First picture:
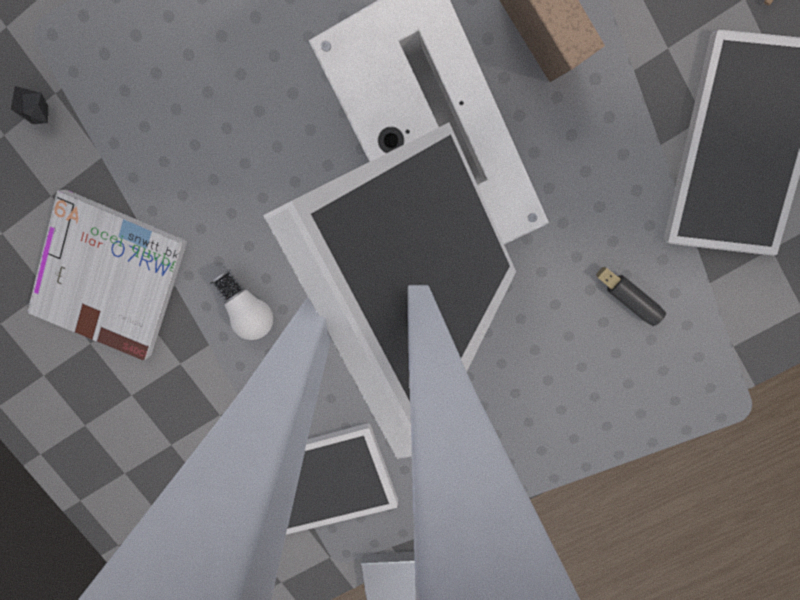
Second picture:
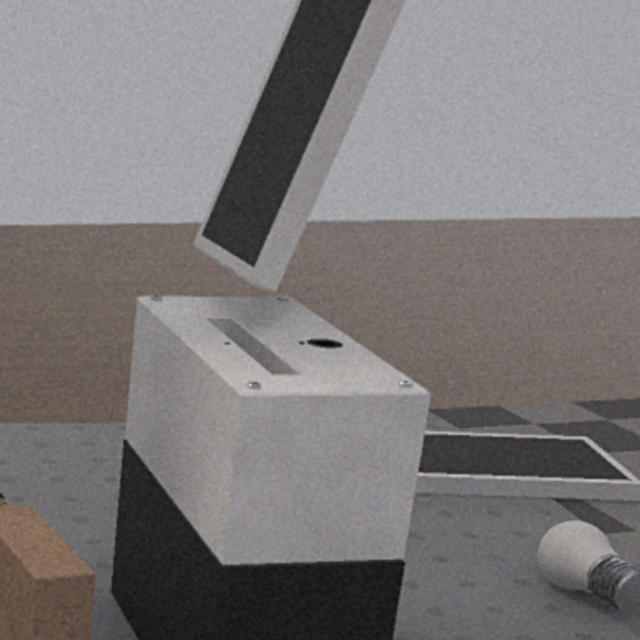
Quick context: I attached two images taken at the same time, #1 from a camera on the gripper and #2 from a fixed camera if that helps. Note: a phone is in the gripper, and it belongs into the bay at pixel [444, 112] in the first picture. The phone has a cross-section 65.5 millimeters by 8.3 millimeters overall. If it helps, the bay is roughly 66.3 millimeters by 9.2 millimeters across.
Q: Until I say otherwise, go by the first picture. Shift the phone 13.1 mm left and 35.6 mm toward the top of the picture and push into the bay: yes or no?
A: No. Tilt the phone's upper end 16° right and 10° toward the top of the picture, pivoting on its tip. Then make that move, and slide it straight in.

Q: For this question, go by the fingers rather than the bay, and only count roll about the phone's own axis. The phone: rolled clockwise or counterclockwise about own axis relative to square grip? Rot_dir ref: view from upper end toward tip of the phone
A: Counterclockwise
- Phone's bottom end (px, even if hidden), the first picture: [474, 202]
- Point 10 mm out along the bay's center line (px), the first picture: [444, 110]
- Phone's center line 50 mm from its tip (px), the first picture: [439, 241]
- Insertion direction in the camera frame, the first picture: [0.07, -0.26, 0.96]
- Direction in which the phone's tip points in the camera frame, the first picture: [0.35, -0.40, 0.85]
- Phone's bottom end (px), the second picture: [231, 268]
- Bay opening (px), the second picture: [250, 343]
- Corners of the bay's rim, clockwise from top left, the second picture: [204, 316], [230, 316], [302, 374], [273, 374]
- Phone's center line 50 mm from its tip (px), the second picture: [292, 126]
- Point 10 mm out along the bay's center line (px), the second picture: [254, 313]
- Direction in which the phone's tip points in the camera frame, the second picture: [-0.36, 0.89, 0.27]
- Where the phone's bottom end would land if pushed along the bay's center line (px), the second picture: [226, 313]
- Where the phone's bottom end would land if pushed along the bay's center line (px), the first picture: [472, 199]

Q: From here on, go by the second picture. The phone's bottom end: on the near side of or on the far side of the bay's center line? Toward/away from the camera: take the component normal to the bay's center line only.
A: Far side

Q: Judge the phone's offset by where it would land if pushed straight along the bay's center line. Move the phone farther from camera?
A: No
